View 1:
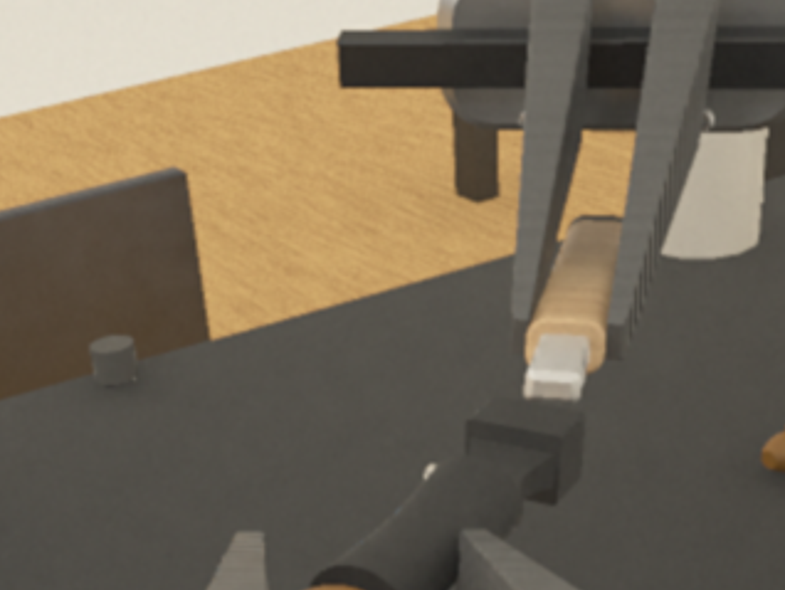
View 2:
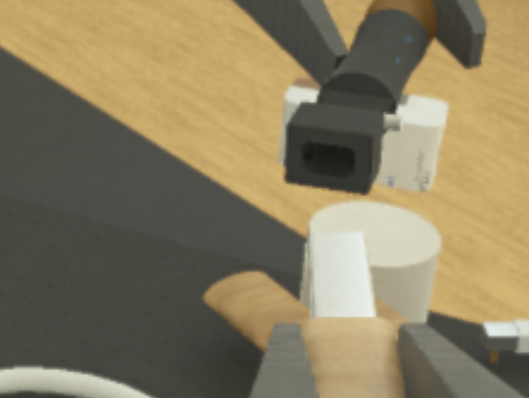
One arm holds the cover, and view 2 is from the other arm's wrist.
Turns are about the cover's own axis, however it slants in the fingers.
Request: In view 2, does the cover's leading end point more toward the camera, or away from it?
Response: toward
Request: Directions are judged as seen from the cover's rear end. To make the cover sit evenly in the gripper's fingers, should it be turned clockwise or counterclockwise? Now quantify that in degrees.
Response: 3.9° clockwise
